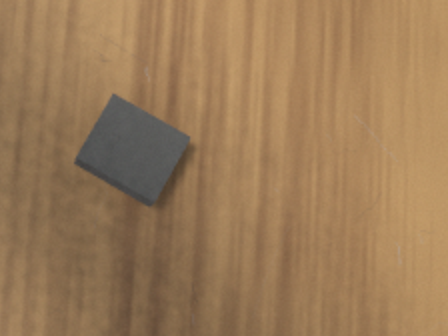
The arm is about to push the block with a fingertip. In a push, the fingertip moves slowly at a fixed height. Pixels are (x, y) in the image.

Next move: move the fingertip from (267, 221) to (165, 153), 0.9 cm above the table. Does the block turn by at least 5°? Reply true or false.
true
